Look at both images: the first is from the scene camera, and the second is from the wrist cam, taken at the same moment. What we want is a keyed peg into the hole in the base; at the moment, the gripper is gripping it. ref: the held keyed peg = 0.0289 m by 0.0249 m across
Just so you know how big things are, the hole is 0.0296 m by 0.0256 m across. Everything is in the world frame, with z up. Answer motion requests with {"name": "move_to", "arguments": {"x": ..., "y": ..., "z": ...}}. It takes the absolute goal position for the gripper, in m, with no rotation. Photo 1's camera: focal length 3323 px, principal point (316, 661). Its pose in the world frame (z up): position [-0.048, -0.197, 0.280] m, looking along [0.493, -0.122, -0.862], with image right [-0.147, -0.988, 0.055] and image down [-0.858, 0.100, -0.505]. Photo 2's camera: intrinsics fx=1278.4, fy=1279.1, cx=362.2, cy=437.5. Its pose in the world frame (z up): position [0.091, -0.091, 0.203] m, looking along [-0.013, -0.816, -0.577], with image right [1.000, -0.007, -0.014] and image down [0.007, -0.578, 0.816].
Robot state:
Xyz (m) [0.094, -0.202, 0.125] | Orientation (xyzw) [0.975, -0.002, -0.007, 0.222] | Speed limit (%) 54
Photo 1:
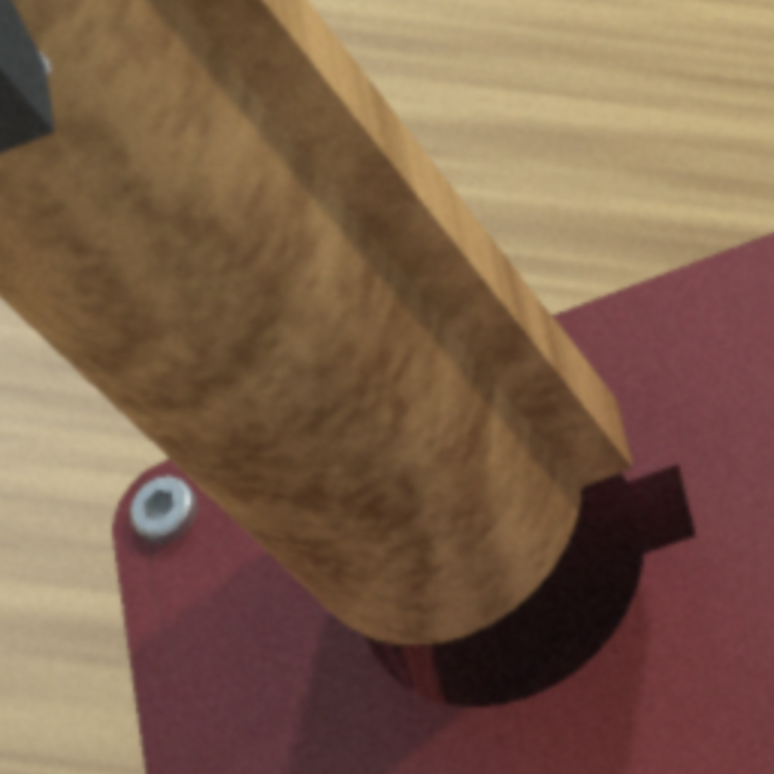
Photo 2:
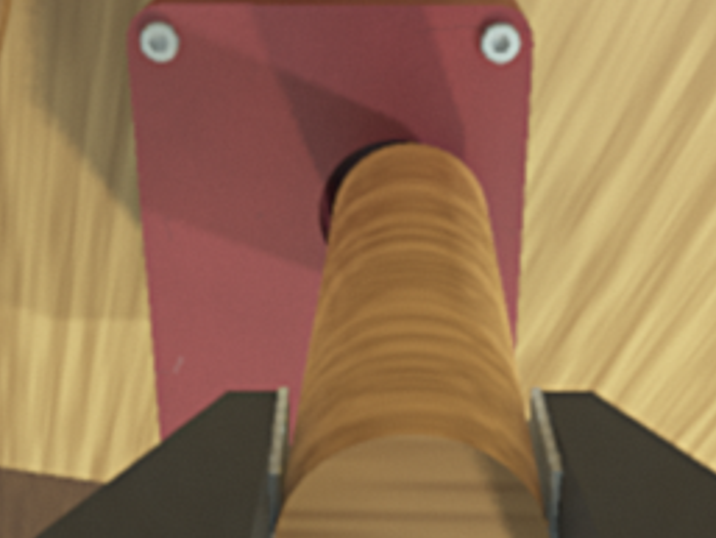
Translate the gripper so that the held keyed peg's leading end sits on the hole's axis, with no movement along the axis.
{"name": "move_to", "arguments": {"x": 0.091, "y": -0.204, "z": 0.126}}
